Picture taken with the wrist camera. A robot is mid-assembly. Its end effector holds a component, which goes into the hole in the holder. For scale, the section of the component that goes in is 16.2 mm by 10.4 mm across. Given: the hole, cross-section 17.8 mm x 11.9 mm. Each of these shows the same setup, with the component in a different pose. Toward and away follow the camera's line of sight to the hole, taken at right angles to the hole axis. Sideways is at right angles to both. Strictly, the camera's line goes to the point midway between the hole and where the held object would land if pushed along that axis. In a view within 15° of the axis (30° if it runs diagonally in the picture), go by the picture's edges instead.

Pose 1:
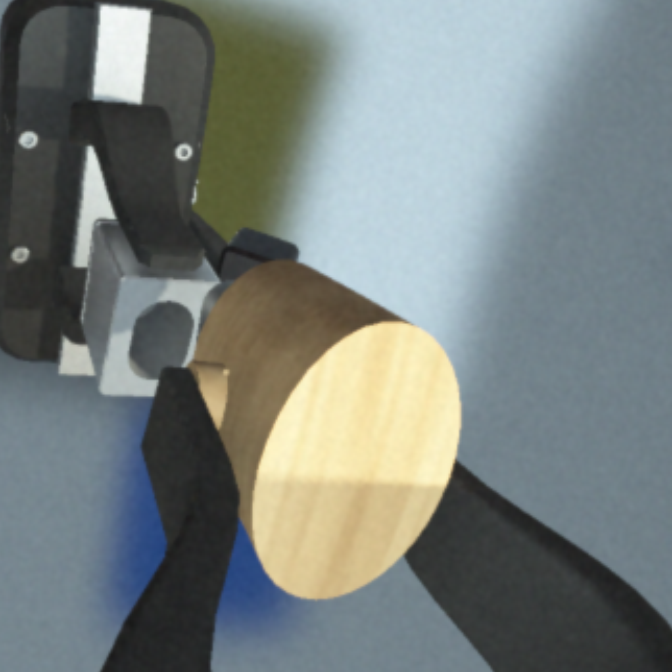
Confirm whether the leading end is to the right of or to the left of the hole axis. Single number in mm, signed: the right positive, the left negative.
+12.0
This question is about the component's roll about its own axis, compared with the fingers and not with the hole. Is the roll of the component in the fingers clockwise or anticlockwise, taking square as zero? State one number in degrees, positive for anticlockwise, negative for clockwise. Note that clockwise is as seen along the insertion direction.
-1
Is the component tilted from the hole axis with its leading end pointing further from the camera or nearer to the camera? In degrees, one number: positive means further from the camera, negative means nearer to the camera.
+15

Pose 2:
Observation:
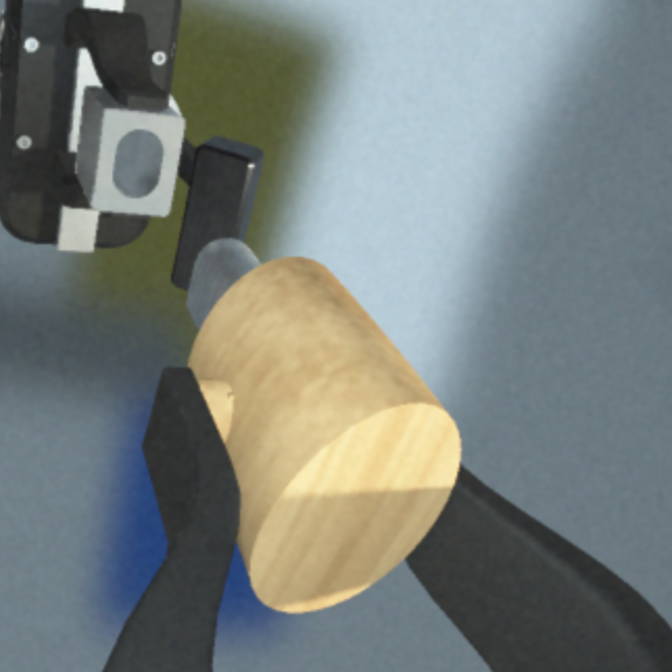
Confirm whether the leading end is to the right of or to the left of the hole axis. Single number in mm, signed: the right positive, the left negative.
0.0
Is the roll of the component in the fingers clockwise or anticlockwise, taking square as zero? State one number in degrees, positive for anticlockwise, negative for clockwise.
0
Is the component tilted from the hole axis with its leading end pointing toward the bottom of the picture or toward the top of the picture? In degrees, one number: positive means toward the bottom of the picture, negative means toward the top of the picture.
0

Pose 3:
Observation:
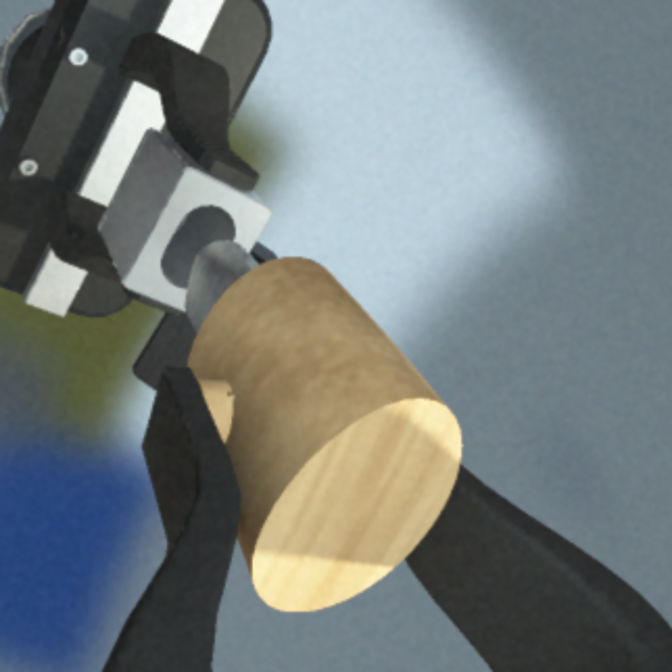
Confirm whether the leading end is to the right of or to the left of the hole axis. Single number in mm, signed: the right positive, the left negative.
-0.9
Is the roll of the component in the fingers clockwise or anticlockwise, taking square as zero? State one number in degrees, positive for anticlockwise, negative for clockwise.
0
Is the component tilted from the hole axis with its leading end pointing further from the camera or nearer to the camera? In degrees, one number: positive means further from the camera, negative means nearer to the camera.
0

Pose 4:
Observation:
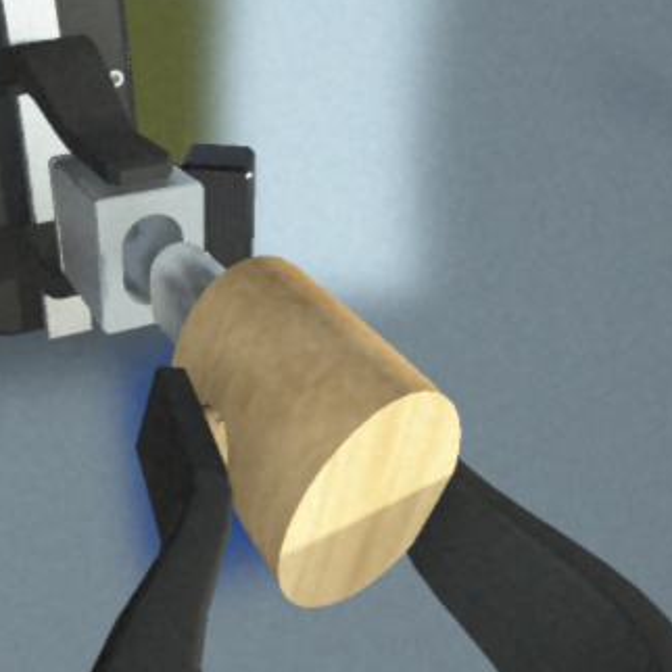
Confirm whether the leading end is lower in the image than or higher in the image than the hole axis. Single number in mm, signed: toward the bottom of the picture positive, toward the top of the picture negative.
-0.1
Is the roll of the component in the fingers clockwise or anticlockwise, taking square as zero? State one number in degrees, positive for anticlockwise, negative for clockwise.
+12
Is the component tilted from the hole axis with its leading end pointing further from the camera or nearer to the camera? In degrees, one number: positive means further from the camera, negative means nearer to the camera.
0

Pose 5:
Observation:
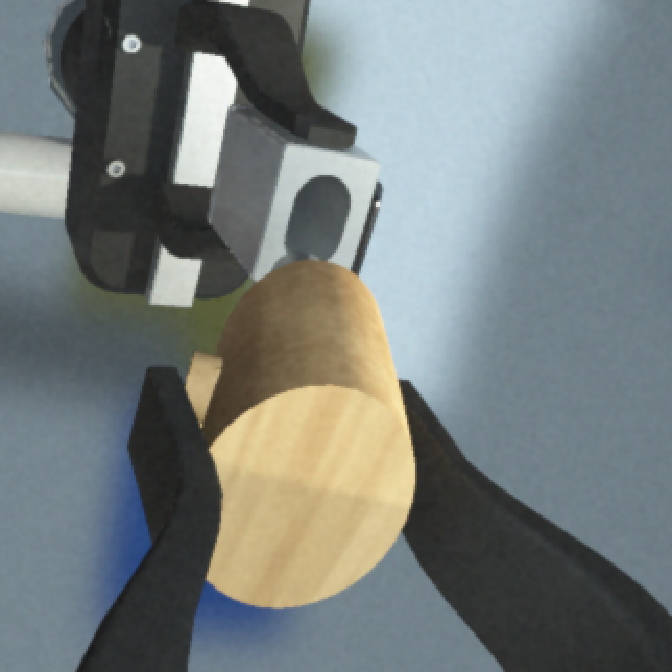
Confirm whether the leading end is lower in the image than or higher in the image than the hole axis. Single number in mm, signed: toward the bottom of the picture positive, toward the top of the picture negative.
+11.7
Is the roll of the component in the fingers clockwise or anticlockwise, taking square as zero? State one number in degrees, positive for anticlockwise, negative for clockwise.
0
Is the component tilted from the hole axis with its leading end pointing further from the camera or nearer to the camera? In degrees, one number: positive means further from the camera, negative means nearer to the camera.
+19

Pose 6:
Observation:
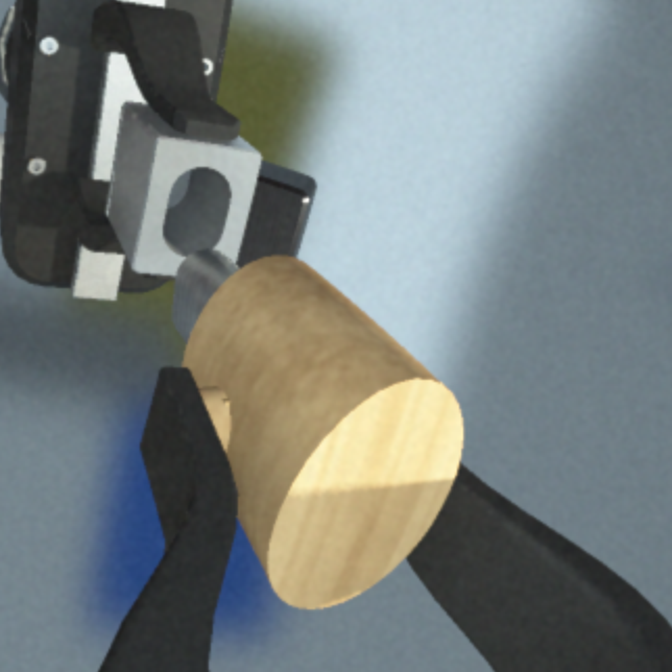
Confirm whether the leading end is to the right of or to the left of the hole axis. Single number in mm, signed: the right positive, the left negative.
-2.3
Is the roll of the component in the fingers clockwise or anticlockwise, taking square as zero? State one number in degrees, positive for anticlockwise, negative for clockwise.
+6
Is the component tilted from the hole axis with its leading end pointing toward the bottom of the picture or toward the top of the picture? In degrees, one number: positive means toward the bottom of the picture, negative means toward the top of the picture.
+4

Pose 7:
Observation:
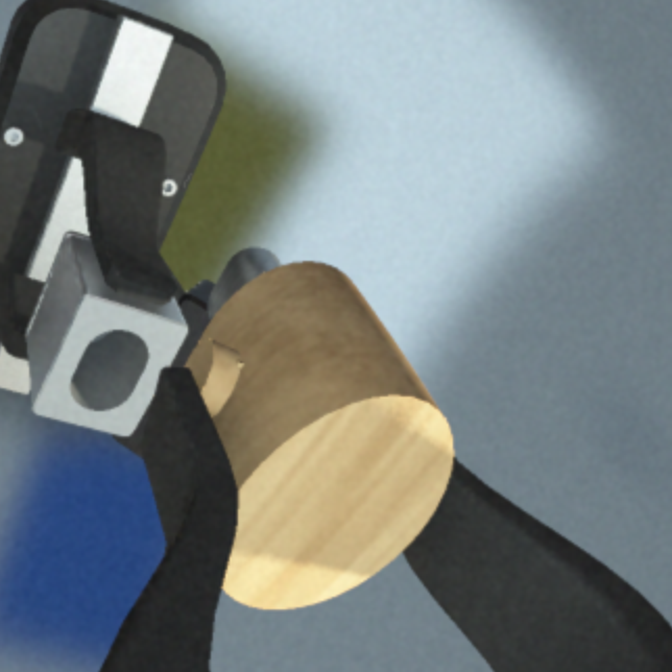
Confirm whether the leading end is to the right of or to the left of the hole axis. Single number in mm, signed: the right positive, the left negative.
+27.5
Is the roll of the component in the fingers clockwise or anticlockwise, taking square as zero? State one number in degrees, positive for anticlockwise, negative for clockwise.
-16
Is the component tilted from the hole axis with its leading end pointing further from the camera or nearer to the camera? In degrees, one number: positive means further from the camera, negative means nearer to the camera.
+5

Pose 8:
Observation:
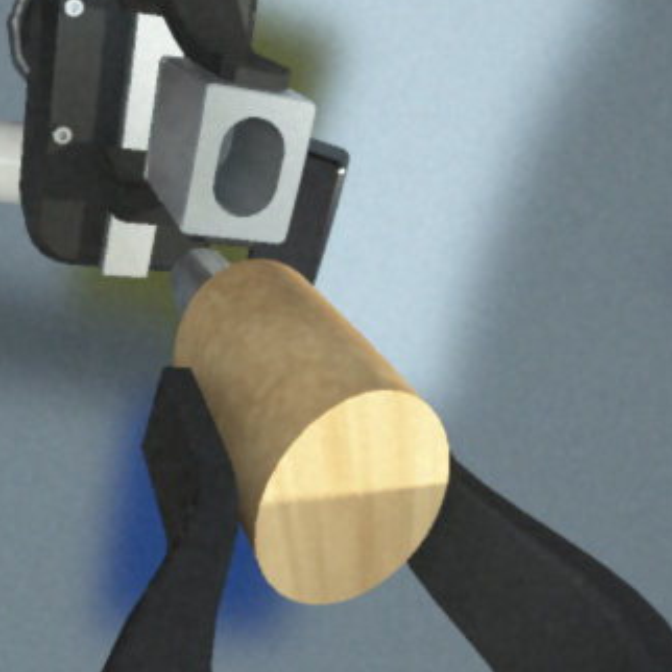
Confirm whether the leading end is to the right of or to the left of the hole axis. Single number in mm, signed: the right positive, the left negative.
-19.2
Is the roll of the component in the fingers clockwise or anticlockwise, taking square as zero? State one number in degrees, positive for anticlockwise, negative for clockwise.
+29
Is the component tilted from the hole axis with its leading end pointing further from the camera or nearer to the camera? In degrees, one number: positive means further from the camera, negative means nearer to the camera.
+1
